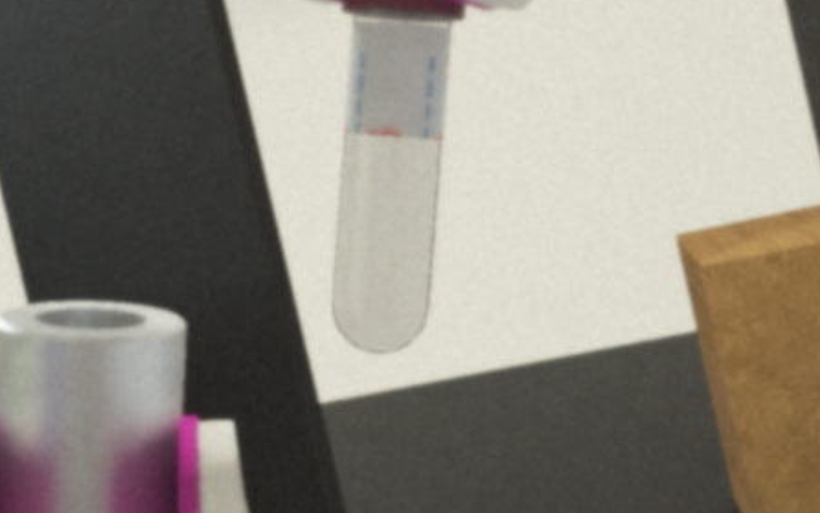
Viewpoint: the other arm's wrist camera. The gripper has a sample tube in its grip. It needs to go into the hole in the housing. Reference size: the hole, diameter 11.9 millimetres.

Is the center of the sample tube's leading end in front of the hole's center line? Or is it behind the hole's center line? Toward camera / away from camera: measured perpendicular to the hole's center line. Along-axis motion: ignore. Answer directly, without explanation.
In front

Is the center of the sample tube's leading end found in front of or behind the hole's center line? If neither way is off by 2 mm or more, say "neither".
In front

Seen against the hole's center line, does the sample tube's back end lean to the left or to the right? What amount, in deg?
2 degrees right

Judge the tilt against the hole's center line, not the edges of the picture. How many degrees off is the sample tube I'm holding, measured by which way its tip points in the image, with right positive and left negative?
-2°

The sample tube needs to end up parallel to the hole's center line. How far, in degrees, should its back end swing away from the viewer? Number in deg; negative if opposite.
-3

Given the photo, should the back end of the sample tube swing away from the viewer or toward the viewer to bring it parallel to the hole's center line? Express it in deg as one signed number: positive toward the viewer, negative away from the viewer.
3

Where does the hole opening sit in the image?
(91, 318)

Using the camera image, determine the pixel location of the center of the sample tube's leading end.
(376, 352)

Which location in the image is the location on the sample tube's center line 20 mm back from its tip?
(392, 148)

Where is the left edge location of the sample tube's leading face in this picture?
(366, 351)

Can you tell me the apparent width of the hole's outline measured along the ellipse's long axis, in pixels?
113

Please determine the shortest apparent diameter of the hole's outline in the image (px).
22

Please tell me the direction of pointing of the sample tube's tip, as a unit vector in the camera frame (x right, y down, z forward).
[-0.08, 1.00, 0.03]

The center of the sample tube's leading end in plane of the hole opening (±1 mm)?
Yes

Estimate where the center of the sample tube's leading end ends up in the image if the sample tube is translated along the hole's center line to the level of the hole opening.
(376, 354)

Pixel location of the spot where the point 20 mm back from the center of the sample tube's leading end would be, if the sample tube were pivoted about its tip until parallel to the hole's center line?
(387, 148)
